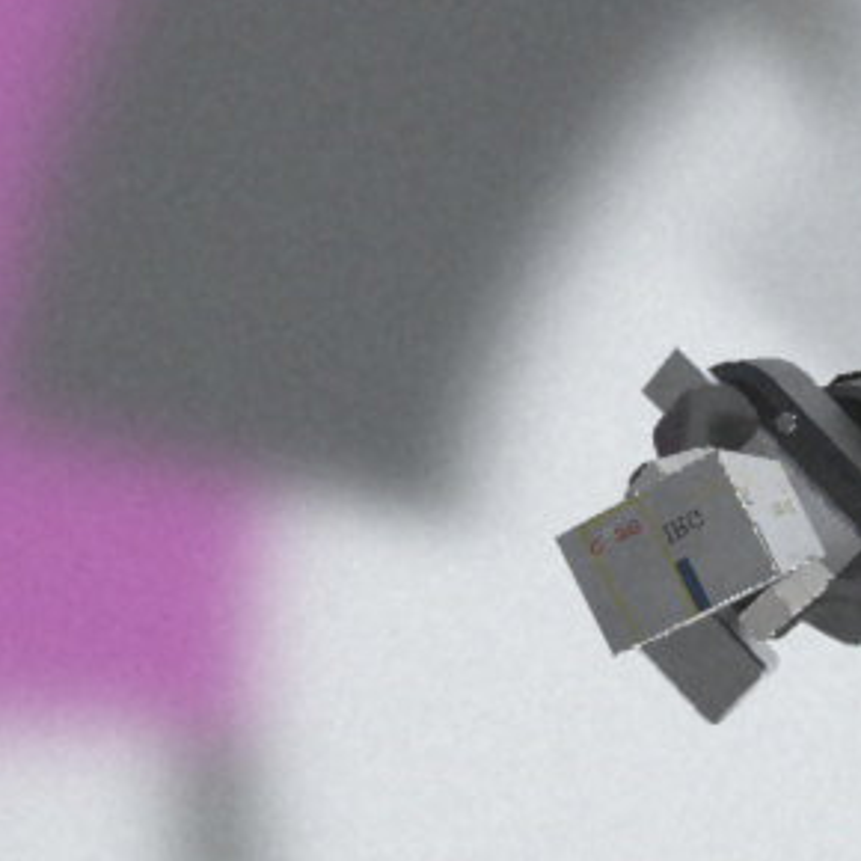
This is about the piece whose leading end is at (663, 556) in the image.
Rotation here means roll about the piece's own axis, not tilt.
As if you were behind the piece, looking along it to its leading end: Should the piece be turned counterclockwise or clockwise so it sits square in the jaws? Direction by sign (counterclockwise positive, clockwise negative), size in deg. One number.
-17
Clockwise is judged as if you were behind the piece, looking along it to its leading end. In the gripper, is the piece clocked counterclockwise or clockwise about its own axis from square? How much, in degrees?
counterclockwise, 17°
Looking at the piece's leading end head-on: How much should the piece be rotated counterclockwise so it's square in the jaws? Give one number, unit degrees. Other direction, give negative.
+17
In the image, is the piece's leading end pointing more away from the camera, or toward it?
toward
